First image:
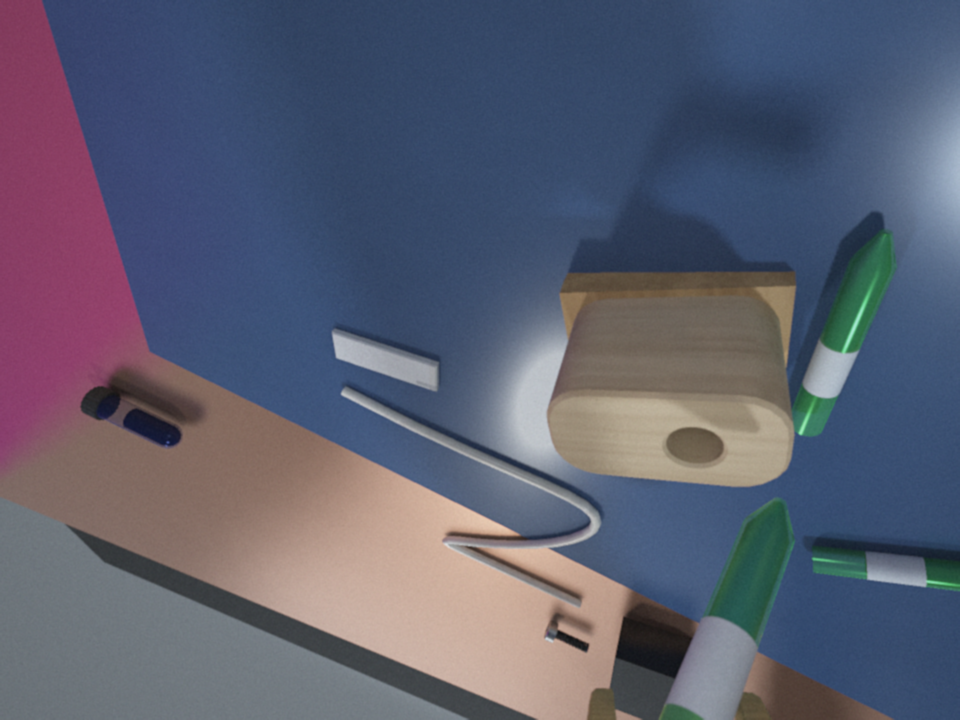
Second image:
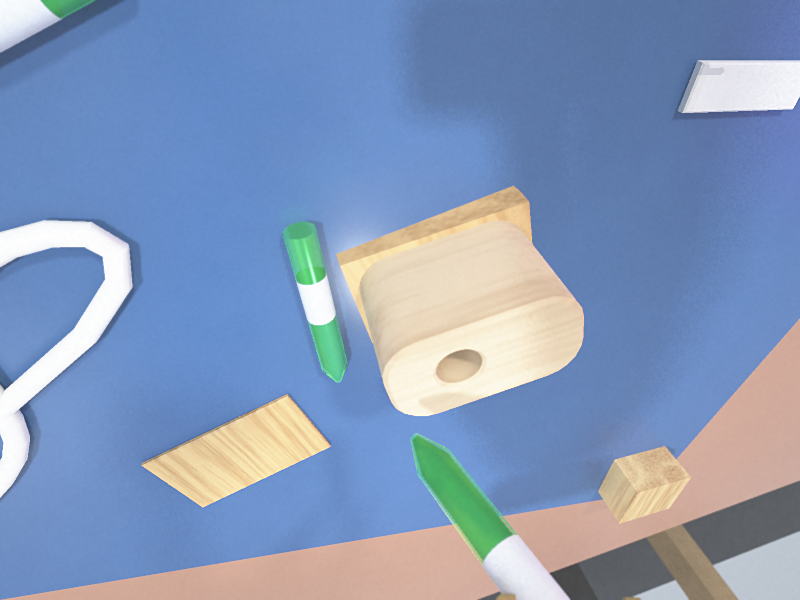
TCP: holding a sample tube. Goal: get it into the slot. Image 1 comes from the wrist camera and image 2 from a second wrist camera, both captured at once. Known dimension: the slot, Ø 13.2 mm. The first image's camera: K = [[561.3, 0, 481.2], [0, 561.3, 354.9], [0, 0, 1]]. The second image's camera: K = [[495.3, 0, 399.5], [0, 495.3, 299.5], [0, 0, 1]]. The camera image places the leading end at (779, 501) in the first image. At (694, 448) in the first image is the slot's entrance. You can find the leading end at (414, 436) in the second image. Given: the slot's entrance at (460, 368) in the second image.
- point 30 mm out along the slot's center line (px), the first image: (690, 559)
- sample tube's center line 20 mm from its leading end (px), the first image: (750, 577)
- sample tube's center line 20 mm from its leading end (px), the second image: (462, 500)
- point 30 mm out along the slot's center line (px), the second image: (501, 465)
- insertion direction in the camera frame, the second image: [-0.22, -0.62, 0.75]
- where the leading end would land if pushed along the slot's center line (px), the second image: (401, 392)
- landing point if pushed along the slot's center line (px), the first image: (774, 449)
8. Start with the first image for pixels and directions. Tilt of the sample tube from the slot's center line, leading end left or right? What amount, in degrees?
18° right
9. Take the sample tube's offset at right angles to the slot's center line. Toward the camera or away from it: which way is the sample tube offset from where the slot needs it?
Toward
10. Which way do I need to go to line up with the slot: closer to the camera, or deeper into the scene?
Deeper into the scene.
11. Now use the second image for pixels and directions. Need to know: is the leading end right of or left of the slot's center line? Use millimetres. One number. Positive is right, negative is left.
-17.2
